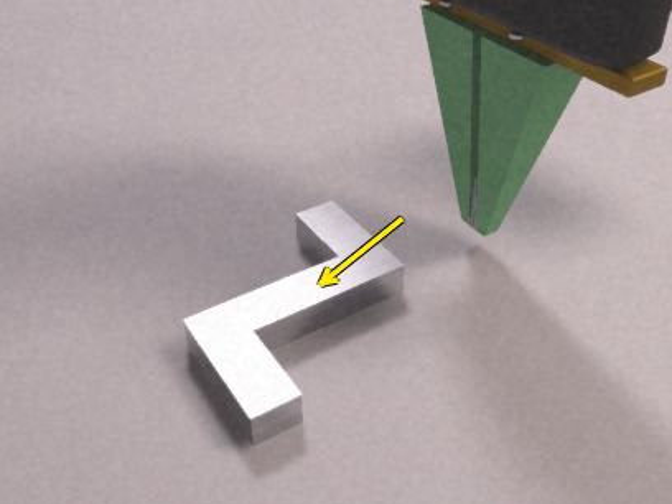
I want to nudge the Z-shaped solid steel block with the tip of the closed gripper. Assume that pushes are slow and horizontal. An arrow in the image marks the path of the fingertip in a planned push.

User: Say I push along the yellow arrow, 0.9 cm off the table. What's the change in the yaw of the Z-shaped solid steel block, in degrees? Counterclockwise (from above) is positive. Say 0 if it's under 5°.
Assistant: 0
